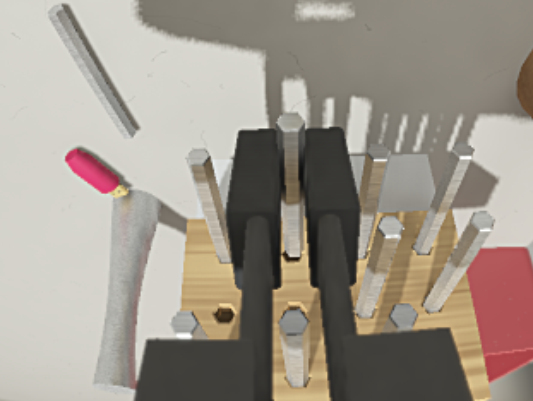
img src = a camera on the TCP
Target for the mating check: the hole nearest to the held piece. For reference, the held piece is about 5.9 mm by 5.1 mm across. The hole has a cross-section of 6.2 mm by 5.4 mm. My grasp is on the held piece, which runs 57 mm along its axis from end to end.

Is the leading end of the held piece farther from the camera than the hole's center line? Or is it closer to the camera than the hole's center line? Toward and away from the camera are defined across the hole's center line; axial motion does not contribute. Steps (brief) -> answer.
Tip at (294, 249), hole at (292, 252)
Gap along the axis ≈ 7.1 mm
Pushed straight in, it lands at (294, 260)
Its miss has a component of 7.2 px closer to the camera
Scale that way ≈ 2.9 px/mm
Offset = 7.2 / 2.9 = 2.5 mm
=> Closer
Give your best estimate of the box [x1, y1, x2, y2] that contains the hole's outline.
[282, 245, 301, 260]
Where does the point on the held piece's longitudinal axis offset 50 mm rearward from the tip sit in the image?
(291, 142)
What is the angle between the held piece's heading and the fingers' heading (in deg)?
69 degrees
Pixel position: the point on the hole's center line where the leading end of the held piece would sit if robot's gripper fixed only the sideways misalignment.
(291, 242)
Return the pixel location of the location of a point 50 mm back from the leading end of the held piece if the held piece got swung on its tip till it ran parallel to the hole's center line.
(291, 142)
